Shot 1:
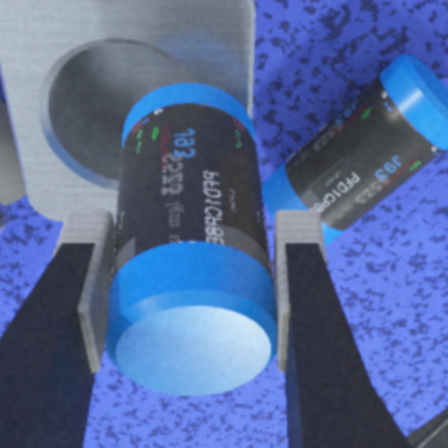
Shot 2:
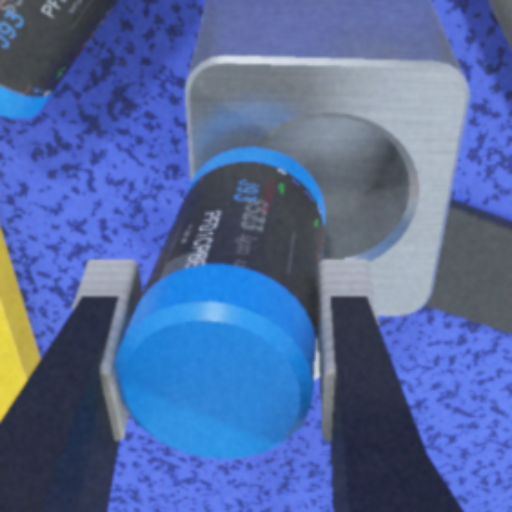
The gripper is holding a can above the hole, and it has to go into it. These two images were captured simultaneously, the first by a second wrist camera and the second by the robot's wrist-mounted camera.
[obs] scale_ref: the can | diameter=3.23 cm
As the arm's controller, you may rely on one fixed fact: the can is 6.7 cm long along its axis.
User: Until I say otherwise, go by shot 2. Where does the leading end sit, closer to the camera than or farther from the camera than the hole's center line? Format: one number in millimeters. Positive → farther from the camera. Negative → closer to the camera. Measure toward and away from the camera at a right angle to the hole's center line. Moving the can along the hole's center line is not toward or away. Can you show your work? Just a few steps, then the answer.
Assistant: Shot 2: leading end at (255, 210), hole at (326, 198)
Shot 1: leading end at (189, 134), hole at (125, 121)
Let g be the gap along the axis, d the offset away from shot 2's camera, and s the offset to the right in shot 2
s ≈ -16.7 mm
In shot 2 it looks 1.4 mm out along the axis: 0.53 g + 0.85 d + 0.07 s = 1.4
In shot 1 it looks -1.6 mm out along the axis: 0.51 g - 0.81 d + 0.3 s = -1.6
Solving: g = 5.8 mm, d = -0.6 mm
Answer: -0.6
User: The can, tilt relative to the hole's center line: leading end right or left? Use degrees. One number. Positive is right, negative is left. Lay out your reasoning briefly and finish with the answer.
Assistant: Leading end at (255, 210)
50 mm back along its center line: (225, 334)
If it were straight, that would be at (246, 360)
The difference has a component of 19.2 px left
At about 5.57 px/mm, that's 19.2 / 5.57 = 3.4 mm
Its back end leans asin(3.4 / 50) = 4° that way, so its leading end points right
Answer: 4
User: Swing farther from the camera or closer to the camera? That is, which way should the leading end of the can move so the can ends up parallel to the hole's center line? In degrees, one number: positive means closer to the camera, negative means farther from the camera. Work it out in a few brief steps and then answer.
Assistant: If it were straight, the can would be seen about 33° from end-on
It's seen about 27° from end-on
Its back end leans 33 - 27 = 6° closer to the camera, so its leading end points farther from the camera
Answer: 6
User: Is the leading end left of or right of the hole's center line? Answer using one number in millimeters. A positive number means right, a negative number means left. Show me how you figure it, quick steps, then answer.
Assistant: Leading end at (255, 210), hole at (326, 198)
Gap along the axis ≈ 5.8 mm
Pushed straight in, it lands at (256, 197)
Its miss has a component of 70.1 px left
Scale that way ≈ 4.21 px/mm
Offset = 70.1 / 4.21 = 16.7 mm
Answer: -16.7
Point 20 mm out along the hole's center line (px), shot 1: (113, 164)
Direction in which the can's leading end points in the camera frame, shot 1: [-0.07, -0.73, 0.68]
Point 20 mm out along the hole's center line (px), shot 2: (330, 247)
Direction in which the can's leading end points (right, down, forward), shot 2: [0.07, -0.56, 0.83]
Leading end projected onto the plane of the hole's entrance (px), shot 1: (190, 123)
